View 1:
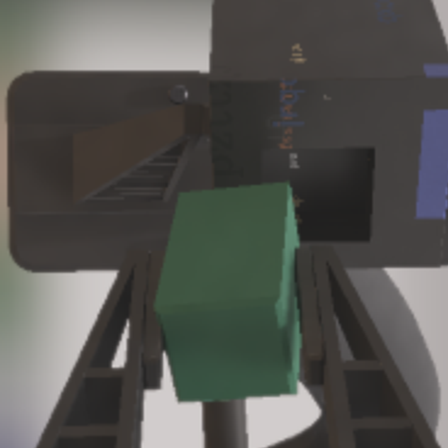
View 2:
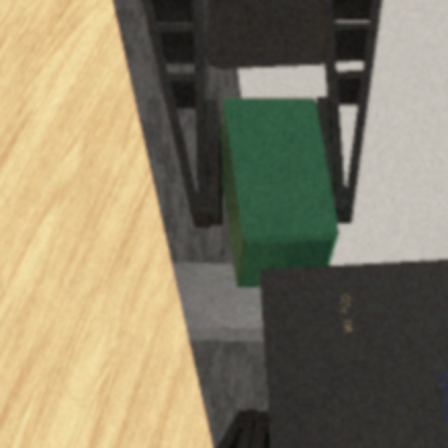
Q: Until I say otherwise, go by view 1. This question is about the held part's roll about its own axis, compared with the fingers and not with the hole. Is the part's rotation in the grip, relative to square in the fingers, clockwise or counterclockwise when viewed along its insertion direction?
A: Counterclockwise
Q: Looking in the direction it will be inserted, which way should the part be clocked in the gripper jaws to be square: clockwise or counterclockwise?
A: Clockwise
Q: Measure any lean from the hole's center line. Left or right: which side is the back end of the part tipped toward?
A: Left
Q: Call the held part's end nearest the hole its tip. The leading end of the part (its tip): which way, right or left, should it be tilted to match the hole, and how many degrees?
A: Left, 4°
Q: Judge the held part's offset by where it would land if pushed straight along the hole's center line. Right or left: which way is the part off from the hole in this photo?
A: It's off to the left.
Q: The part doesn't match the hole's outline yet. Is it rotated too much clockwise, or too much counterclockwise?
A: It's rotated too much counterclockwise.
